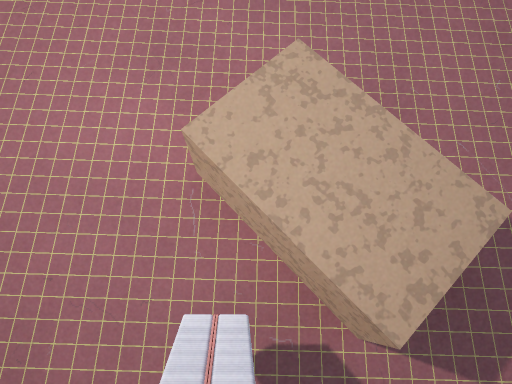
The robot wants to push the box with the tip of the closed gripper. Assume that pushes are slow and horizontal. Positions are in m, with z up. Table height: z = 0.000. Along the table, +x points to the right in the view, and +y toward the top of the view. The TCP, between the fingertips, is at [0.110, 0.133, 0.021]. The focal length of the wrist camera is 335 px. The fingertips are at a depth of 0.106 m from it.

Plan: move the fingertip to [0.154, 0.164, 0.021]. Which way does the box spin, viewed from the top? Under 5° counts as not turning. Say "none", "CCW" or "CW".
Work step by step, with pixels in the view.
The push goes from [216, 329] to [346, 234].
In the view, it goes mostly right.
The center of mass is at [328, 188].
The push's line passes below the center of mass.
Pushing right, below the center of mass, turns it counterclockwise.
Answer: CCW

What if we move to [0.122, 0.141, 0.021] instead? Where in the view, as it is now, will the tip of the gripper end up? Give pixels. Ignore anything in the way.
[256, 302]
